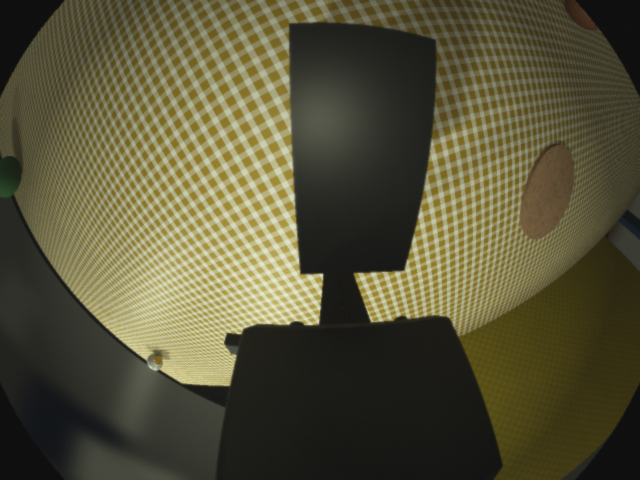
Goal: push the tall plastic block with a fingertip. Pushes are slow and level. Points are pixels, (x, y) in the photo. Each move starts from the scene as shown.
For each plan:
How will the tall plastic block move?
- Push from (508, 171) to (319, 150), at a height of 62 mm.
It starts to tip over.
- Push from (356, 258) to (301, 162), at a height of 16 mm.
It slides, and turns clockwise by about 15° (seen from above).
